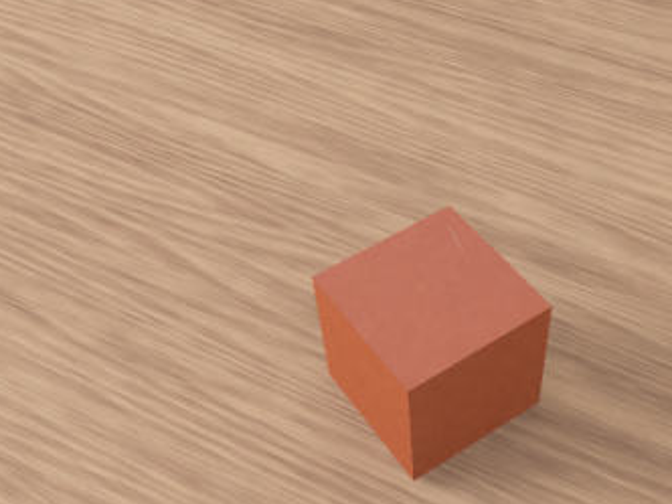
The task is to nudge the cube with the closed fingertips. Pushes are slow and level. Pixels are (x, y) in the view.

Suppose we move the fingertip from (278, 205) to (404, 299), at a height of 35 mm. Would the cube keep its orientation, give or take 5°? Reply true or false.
true
